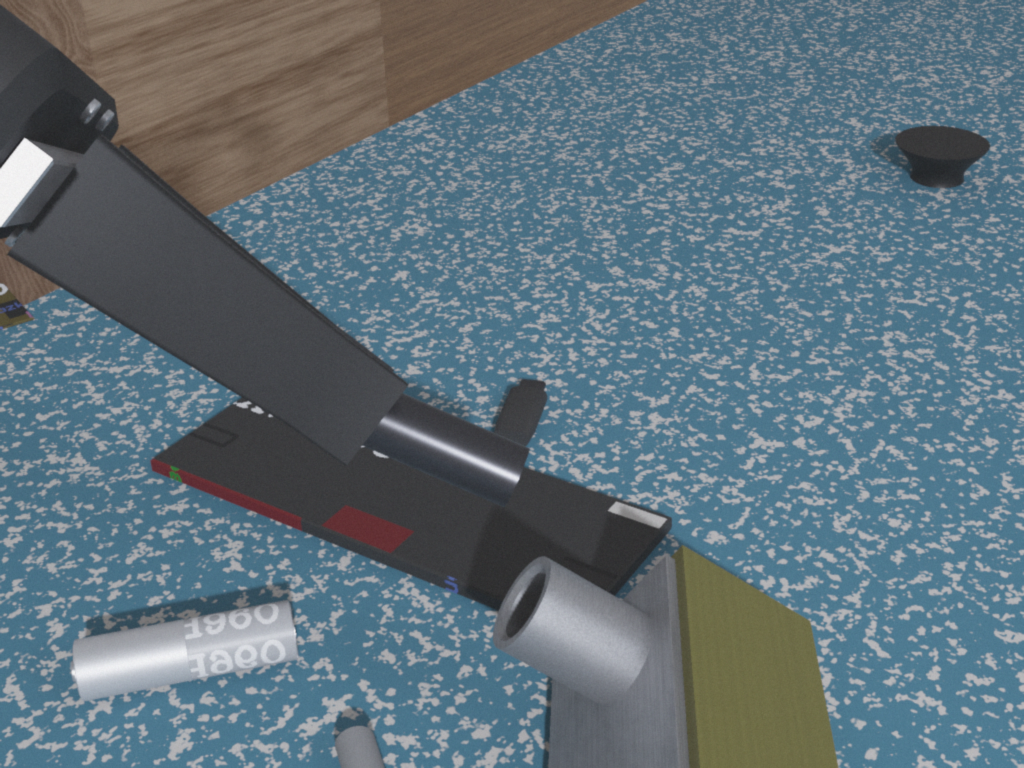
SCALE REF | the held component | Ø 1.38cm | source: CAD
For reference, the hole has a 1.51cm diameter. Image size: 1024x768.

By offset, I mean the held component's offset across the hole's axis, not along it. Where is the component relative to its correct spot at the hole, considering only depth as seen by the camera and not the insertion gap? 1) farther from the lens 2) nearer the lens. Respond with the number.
1
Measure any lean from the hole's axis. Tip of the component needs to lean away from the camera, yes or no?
Yes
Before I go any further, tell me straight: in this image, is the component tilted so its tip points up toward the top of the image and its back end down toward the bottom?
Yes
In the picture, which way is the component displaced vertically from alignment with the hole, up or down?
Up
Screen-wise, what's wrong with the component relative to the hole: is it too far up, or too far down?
It's too far up on the screen.
